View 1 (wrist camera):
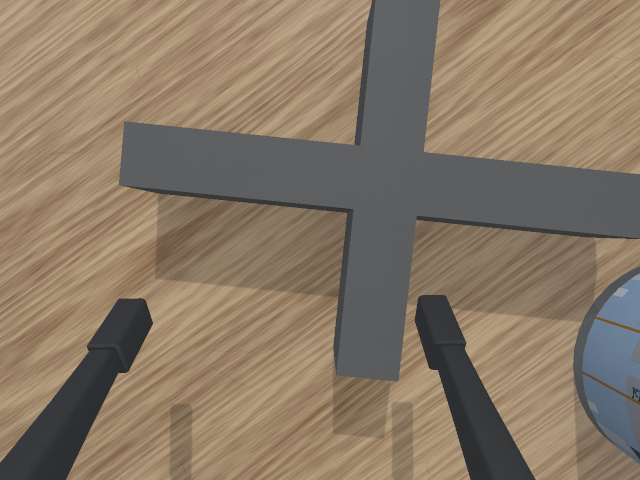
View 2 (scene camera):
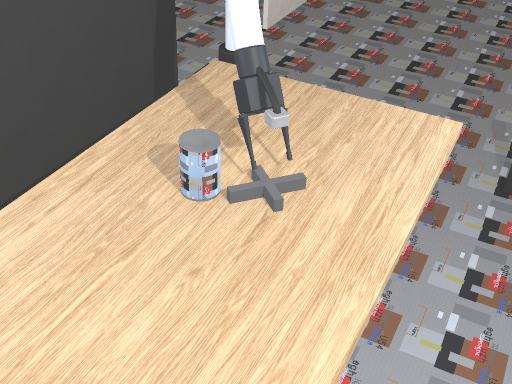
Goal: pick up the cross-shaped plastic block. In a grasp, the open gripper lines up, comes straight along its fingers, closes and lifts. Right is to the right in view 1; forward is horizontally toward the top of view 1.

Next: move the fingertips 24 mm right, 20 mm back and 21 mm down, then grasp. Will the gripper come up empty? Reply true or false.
false

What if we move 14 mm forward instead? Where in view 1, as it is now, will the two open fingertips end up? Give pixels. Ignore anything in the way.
(147, 256) and (414, 254)

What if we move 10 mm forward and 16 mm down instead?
(173, 267) and (403, 265)

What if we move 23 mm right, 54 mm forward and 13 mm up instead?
(226, 81) and (538, 78)
